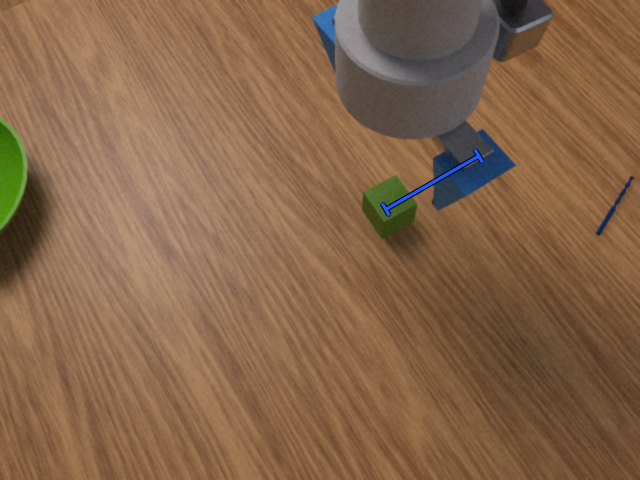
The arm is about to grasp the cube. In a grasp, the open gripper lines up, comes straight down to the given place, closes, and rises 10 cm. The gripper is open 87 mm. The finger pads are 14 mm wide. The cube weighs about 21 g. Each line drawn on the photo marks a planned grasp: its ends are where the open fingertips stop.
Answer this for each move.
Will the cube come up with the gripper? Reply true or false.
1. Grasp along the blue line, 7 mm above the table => false
